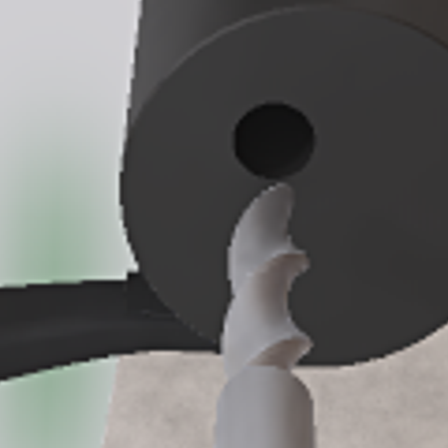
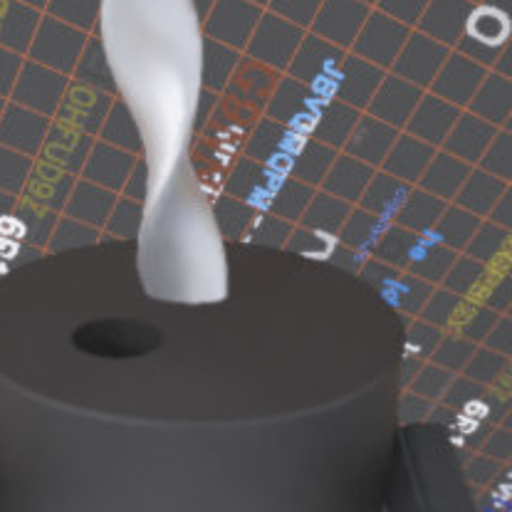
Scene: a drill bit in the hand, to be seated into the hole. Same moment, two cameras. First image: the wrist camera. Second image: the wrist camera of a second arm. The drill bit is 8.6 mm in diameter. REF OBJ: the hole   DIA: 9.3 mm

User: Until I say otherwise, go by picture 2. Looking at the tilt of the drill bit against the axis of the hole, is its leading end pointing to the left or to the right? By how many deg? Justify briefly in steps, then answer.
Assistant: Leading end at (185, 293)
20 mm back along its center line: (158, 89)
If it were straight, that would be at (189, 86)
The difference has a component of 31.4 px to the left
At about 11.21 px/mm, that's 31.4 / 11.21 = 2.8 mm
Its back end leans asin(2.8 / 20) = 8° that way, so its leading end points to the right
Final answer: right, 8°

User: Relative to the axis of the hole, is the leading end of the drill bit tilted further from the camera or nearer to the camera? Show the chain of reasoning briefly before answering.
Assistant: If it were straight, the drill bit would be seen about 66° from end-on
It's seen about 65° from end-on
Its back end leans 66 - 65 = 1° nearer to the camera, so its leading end points further from the camera
Final answer: further
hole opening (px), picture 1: (274, 141)
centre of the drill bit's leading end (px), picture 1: (270, 216)
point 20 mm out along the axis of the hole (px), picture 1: (276, 226)
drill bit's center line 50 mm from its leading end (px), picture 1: (265, 412)
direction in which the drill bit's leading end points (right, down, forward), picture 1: [0.00, -0.51, 0.86]
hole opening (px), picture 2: (117, 337)
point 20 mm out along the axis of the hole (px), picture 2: (114, 139)
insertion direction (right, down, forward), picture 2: [-0.04, 0.85, 0.52]
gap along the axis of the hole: 5.0 mm
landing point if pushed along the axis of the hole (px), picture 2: (184, 338)
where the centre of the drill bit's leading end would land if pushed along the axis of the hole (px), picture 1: (270, 196)
